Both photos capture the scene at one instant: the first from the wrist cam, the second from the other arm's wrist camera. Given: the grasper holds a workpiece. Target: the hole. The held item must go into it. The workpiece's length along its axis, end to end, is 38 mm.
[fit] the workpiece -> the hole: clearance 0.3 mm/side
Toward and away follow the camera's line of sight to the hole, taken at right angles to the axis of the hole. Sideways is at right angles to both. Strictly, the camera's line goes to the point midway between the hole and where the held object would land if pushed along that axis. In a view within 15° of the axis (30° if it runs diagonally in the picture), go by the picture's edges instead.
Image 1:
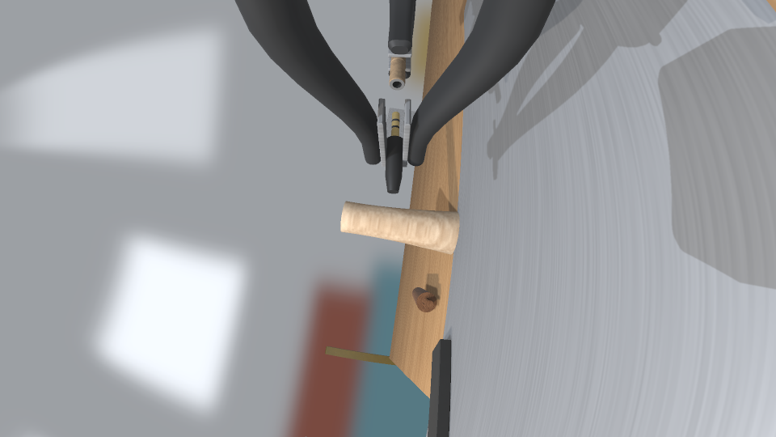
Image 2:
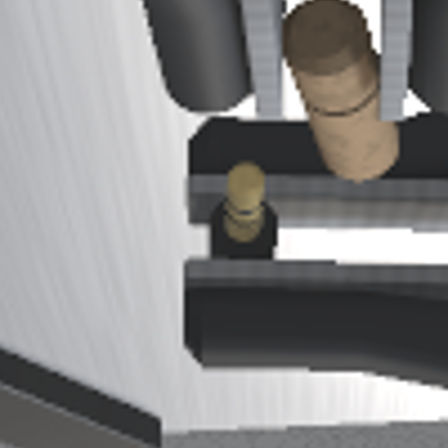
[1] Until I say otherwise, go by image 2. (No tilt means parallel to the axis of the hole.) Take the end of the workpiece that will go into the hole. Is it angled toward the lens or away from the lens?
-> Toward the lens
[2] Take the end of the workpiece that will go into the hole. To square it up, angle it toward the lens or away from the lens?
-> Away from the lens
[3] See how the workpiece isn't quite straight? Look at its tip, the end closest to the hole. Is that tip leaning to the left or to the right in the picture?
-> Right
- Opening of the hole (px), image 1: [397, 84]
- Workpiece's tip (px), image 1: [396, 112]
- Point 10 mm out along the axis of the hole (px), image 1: [396, 99]
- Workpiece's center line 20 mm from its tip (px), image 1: [394, 151]
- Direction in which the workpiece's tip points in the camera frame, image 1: [0.04, -0.97, 0.23]
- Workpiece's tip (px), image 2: [245, 178]
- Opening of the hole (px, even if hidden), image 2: [360, 145]
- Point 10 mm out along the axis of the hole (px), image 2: [373, 184]
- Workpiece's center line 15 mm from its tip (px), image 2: [243, 229]
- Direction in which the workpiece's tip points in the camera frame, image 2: [0.08, -0.20, -0.98]
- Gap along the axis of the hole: 6.5 mm
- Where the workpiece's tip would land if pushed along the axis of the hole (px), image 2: [232, 153]
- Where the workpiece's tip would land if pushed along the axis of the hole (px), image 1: [396, 103]
